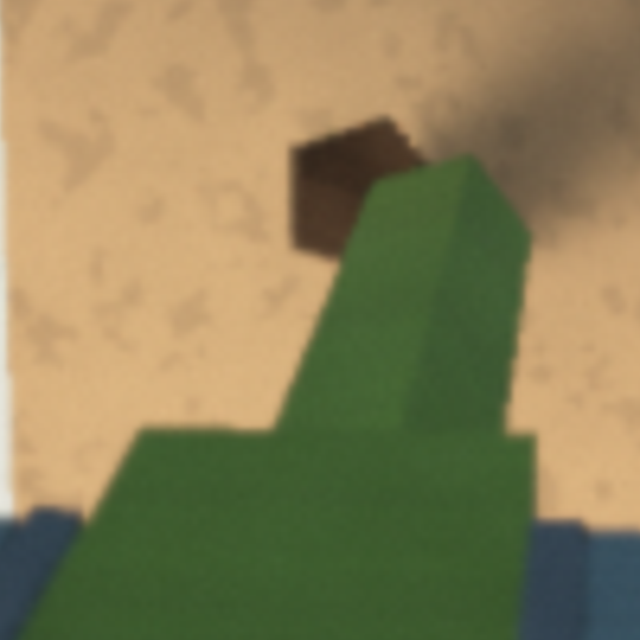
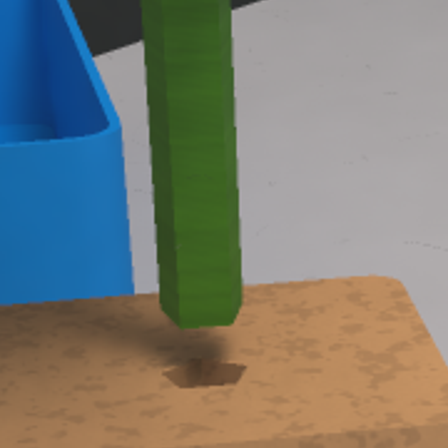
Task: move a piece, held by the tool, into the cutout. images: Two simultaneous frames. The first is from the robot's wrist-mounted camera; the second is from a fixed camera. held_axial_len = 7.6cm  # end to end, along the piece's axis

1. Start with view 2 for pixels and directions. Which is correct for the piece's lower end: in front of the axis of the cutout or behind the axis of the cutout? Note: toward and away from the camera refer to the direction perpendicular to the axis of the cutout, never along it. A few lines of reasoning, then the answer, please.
View 2: tip at (203, 311), cutout at (205, 372)
View 1: tip at (445, 233), cutout at (363, 197)
Let g be the gap along the axis, d the offset away from view 2's camera, and s the offset to the right in view 2
s ≈ 0.3 mm
In view 2 it looks 8.2 mm out along the axis: 0.93 g + 0.36 d = 8.2
In view 1 it looks 5.5 mm across the axis (right is positive): 1.0 d - 0.04 s = 5.5
Solving: g = 6.7 mm, d = 5.5 mm
Final answer: Behind
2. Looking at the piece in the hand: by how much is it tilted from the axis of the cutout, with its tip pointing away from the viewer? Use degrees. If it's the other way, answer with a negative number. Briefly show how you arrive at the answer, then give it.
Tip at (203, 311)
30 mm back along its center line: (192, 99)
If it were straight, that would be at (188, 91)
The difference has a component of 6.6 px toward the viewer
At about 1.94 px/mm, that's 6.6 / 1.94 = 3.4 mm
Its rear end leans asin(3.4 / 30) = 7° that way, so its tip points away from the viewer
Final answer: 7
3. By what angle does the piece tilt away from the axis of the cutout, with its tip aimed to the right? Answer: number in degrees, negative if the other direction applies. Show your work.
Tip at (203, 311)
30 mm back along its center line: (192, 99)
If it were straight, that would be at (188, 91)
The difference has a component of 2.9 px to the right
At about 7.8 px/mm, that's 2.9 / 7.8 = 0.4 mm
Its rear end leans asin(0.4 / 30) = 1° that way, so its tip points to the left
Final answer: -1
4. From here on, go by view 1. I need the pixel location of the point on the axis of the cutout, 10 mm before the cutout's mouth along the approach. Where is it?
(362, 240)
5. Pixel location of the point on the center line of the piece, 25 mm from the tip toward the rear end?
(408, 369)
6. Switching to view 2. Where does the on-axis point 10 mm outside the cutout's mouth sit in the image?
(200, 301)
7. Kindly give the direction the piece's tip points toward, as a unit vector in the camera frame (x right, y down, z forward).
[0.01, 0.85, 0.53]
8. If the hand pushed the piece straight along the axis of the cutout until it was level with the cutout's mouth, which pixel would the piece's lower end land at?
(206, 357)
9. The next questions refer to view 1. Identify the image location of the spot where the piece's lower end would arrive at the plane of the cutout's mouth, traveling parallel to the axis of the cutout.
(442, 205)
